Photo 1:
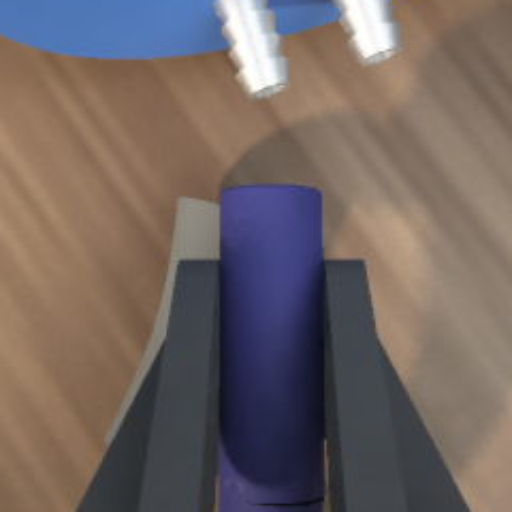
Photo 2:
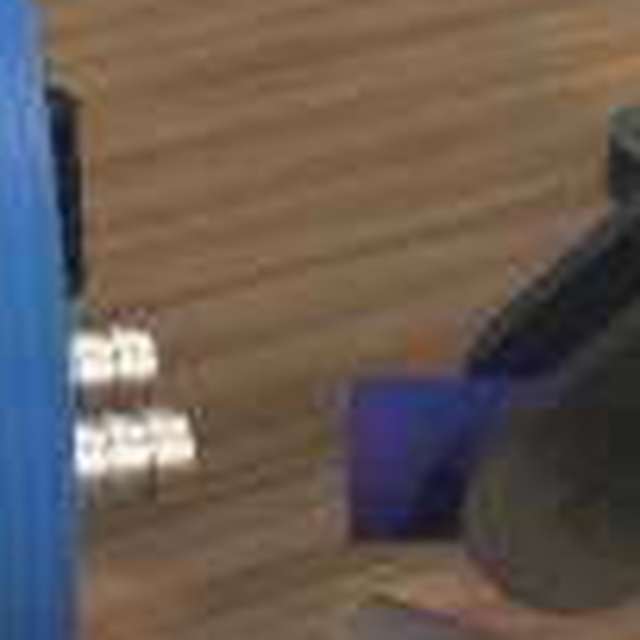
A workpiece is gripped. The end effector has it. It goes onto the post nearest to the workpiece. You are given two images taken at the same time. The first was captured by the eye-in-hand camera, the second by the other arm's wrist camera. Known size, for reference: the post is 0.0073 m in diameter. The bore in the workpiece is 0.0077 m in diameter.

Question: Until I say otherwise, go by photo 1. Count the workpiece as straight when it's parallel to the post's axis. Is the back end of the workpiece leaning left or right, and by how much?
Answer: Left, 17°
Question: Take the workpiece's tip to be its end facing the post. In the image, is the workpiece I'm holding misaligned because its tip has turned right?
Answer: Yes
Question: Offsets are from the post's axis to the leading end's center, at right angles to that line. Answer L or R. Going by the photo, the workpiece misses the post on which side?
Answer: L
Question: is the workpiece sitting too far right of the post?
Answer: no
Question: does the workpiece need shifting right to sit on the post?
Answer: yes
